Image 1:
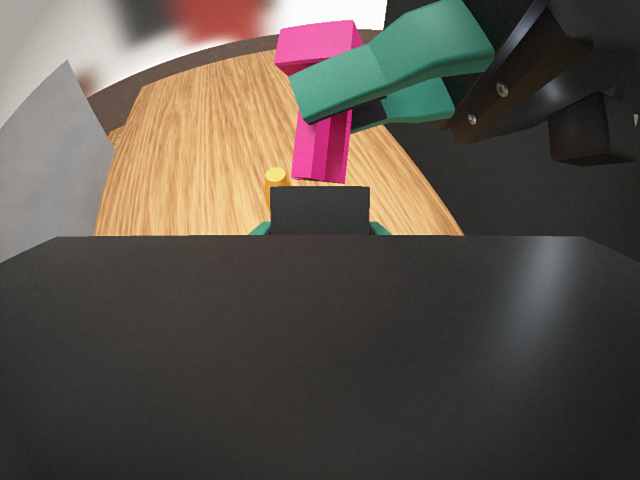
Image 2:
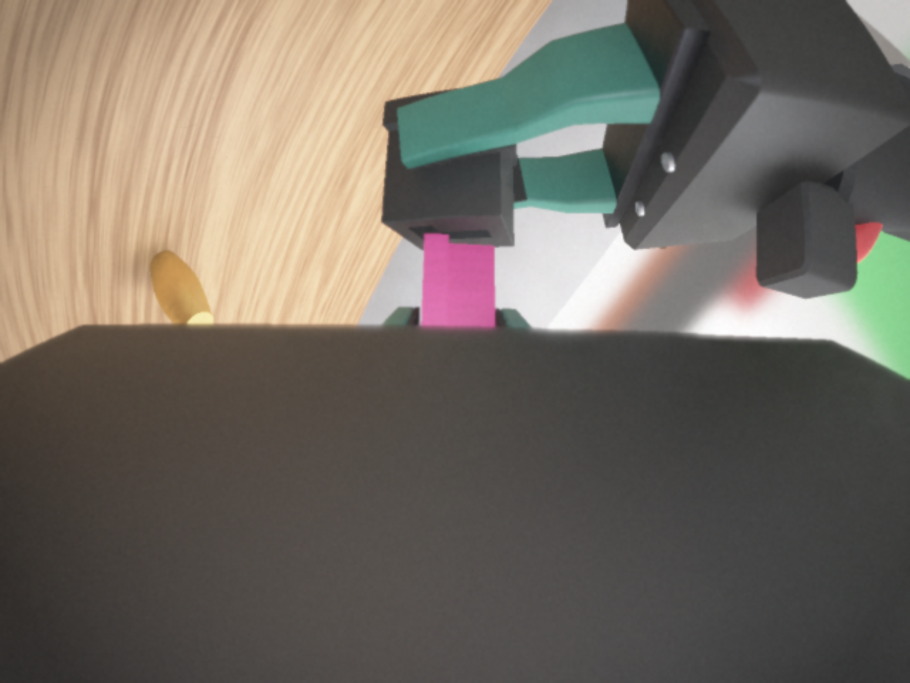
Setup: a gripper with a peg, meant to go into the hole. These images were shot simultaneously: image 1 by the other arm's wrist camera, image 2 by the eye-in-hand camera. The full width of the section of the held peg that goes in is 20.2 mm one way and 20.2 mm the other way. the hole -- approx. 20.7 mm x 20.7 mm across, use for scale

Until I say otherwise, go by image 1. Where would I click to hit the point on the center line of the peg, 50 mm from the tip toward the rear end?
(325, 58)
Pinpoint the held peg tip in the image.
(311, 179)
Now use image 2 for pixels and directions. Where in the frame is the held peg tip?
(458, 248)
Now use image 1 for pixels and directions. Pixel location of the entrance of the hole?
(319, 188)
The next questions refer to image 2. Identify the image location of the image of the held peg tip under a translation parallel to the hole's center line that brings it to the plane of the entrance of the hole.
(458, 238)
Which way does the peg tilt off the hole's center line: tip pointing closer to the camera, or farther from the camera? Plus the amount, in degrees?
farther, 6°
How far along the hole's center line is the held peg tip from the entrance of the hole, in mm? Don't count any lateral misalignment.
3.1 mm
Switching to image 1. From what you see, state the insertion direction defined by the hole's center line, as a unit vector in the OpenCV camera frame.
[0.00, 0.99, 0.15]
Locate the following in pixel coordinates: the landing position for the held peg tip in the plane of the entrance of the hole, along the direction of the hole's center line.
(311, 188)
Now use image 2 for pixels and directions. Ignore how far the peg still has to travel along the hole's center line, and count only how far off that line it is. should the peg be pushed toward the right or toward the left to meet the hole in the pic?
toward the left
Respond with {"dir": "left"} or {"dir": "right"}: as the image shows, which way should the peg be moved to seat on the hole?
{"dir": "left"}
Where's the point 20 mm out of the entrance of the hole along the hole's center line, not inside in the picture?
(452, 304)
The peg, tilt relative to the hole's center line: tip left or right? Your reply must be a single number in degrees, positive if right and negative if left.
0
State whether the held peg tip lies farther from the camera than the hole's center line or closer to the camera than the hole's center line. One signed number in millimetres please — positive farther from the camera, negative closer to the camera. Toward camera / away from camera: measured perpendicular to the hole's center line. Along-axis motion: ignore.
2.8
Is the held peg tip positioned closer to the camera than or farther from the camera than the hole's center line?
farther
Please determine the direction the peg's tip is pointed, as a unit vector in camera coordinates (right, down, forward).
[0.02, -0.99, 0.11]
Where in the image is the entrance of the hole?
(454, 235)
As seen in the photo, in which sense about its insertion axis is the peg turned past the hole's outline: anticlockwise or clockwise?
clockwise
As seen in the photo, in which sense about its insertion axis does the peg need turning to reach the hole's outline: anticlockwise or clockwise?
anticlockwise
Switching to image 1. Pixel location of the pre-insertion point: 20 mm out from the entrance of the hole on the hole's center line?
(319, 135)
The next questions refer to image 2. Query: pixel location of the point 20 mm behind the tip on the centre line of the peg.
(457, 315)
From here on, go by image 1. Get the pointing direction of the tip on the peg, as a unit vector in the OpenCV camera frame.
[-0.10, 0.98, 0.18]
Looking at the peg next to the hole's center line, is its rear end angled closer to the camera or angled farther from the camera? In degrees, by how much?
closer, 2°
